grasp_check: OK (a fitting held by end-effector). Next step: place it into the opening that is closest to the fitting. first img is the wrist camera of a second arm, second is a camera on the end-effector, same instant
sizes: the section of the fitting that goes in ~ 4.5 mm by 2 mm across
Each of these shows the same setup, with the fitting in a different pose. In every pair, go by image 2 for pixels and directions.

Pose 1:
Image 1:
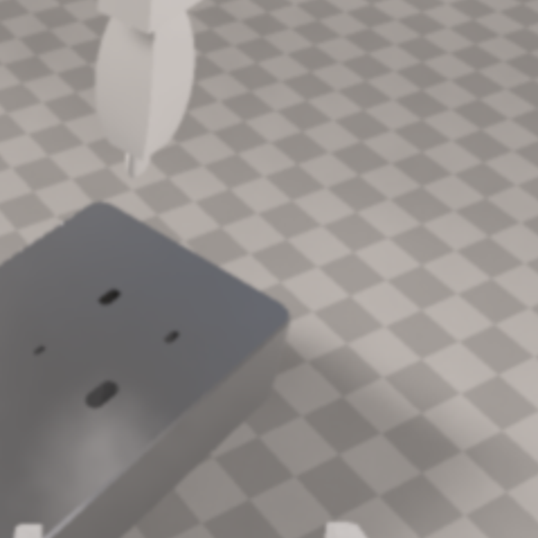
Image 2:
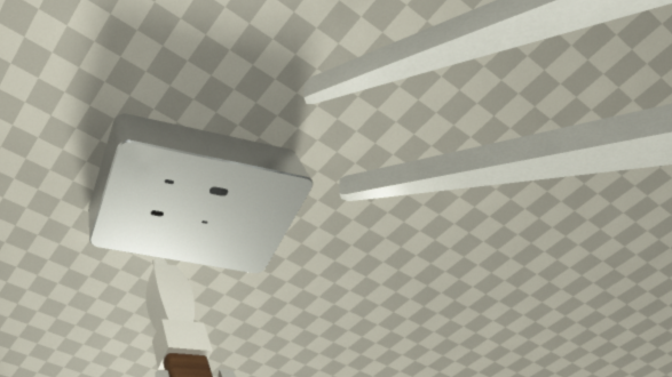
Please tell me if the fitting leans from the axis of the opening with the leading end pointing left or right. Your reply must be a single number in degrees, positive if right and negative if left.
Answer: -3

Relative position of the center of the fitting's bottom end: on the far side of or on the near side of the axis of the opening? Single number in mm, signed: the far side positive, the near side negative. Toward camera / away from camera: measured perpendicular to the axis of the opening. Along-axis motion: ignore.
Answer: -1.6

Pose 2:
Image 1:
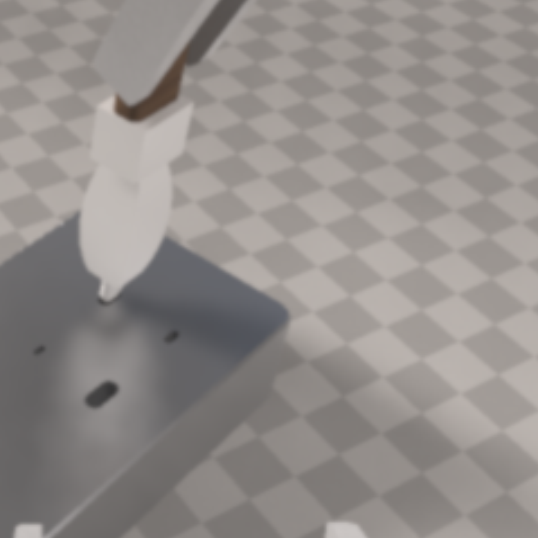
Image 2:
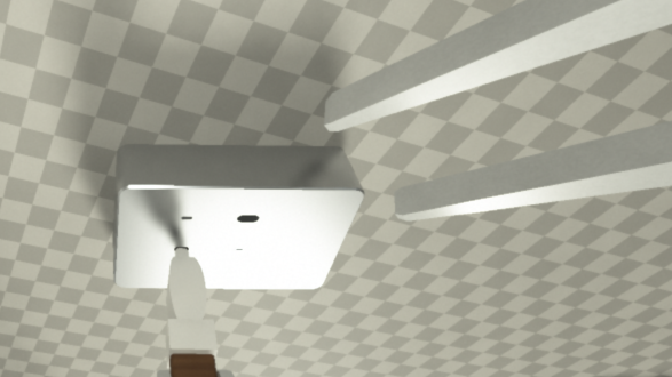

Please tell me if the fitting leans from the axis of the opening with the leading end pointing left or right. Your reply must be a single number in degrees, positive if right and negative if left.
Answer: 2

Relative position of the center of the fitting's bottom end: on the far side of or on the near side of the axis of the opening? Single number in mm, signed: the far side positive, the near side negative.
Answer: 0.0

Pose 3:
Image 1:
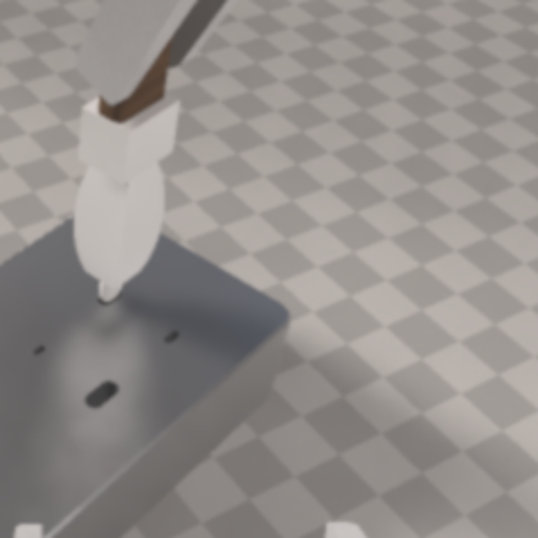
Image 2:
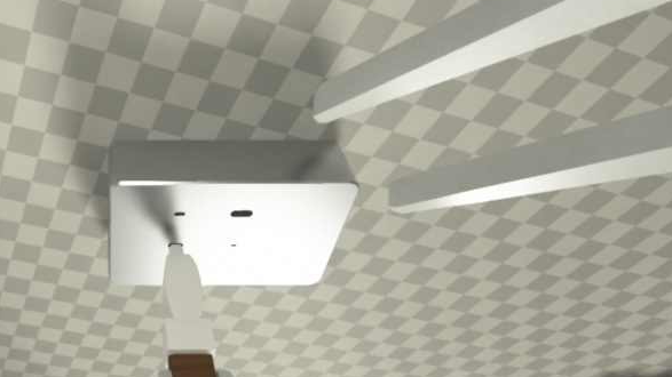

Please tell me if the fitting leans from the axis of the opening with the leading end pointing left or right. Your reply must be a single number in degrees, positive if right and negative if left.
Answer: 0

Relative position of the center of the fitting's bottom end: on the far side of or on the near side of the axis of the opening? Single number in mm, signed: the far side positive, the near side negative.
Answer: 0.0

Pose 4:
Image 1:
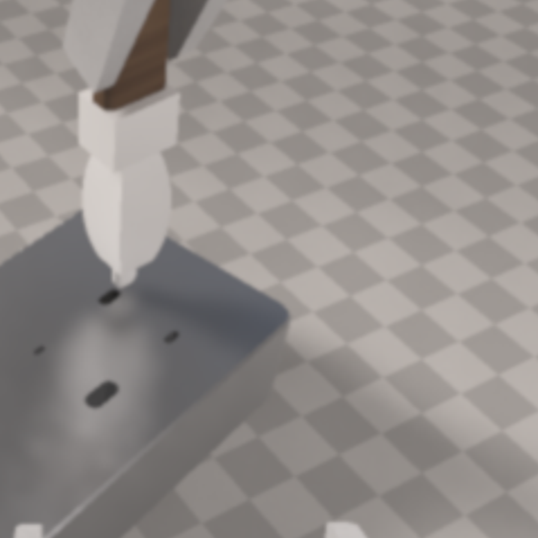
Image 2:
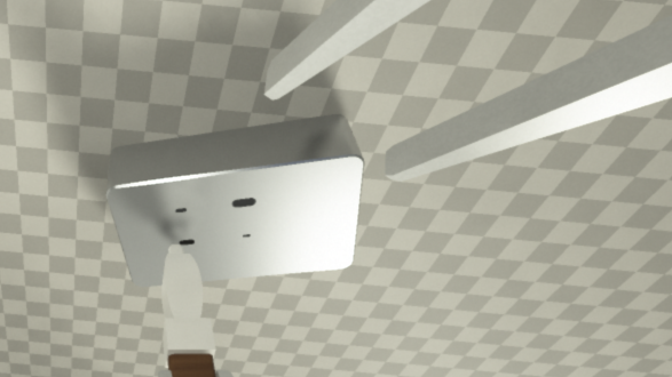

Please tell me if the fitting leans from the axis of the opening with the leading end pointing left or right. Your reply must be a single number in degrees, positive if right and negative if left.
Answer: -4

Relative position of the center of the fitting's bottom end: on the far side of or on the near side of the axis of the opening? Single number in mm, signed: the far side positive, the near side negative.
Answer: 0.1
